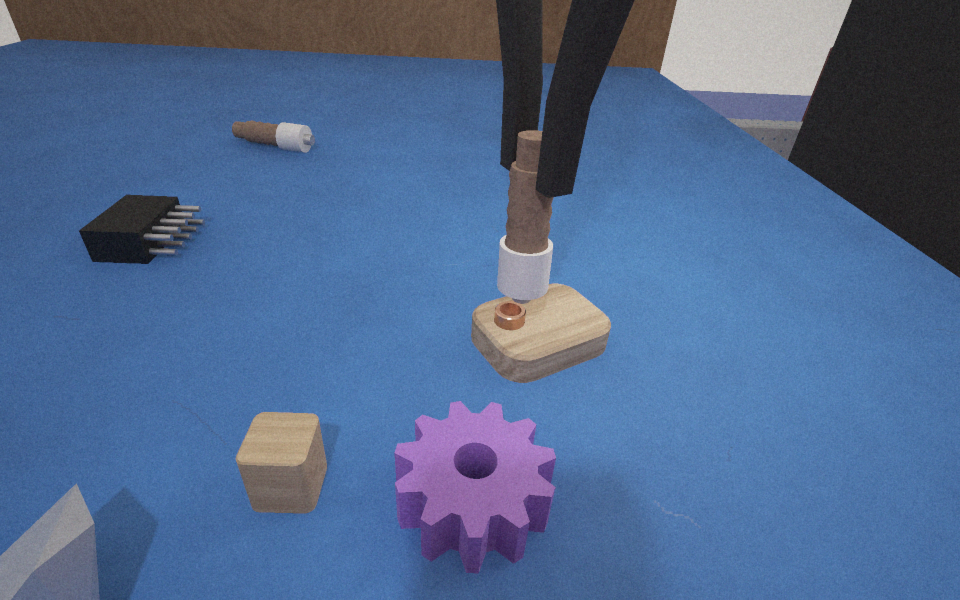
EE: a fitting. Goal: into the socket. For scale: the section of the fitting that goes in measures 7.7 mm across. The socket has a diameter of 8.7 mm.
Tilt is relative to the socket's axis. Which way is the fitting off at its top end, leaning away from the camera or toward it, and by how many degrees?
Away from the camera, 2°
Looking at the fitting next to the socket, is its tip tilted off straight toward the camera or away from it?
Its tip is tilted off toward the camera.
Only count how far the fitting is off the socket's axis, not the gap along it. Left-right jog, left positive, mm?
4 mm
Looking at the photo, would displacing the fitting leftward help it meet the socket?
Yes
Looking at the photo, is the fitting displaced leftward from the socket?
No
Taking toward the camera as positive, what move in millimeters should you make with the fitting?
-2 mm
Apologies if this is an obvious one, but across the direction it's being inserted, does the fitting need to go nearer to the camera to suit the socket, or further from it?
further
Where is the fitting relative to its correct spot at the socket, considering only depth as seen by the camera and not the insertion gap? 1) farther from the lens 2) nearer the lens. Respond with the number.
2
